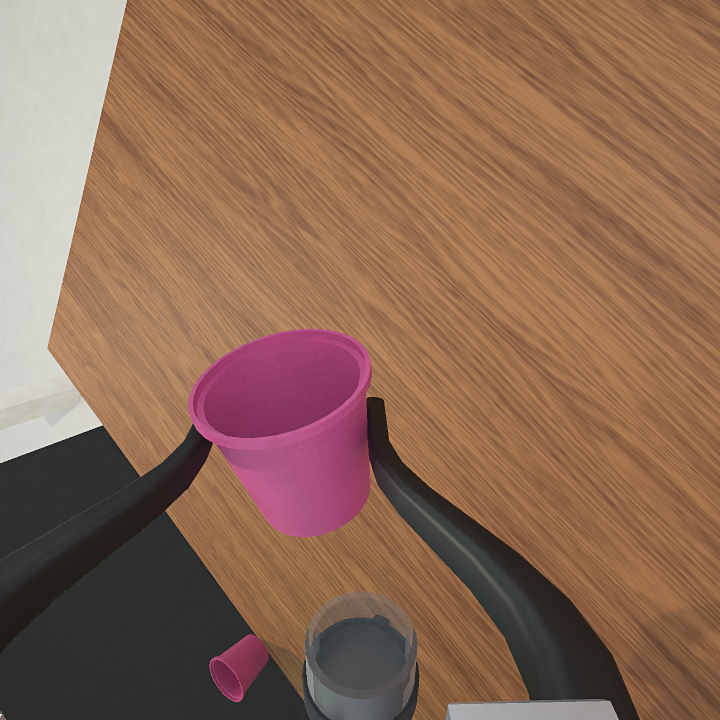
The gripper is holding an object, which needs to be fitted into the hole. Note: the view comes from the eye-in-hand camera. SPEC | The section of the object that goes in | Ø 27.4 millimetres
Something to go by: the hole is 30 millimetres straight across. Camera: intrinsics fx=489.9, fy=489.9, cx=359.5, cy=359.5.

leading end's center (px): x=316, y=489
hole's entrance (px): x=361, y=639
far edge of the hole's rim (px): x=359, y=597
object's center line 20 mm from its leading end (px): x=296, y=429
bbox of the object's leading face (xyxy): [262, 450, 370, 536]
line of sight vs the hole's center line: 34 deg
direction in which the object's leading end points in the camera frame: [0.17, 0.82, 0.55]
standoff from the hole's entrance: 62.1 mm
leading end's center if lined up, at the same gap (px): x=363, y=480
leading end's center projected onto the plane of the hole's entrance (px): x=322, y=649
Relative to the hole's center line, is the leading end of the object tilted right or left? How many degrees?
11 deg right
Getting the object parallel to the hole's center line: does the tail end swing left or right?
right
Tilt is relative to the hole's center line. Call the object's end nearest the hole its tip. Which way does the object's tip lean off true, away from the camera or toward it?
Away
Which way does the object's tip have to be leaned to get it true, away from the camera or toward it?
Toward
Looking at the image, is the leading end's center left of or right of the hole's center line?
left
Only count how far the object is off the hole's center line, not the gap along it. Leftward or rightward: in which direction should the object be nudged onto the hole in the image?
Rightward
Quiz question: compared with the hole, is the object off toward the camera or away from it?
Toward it
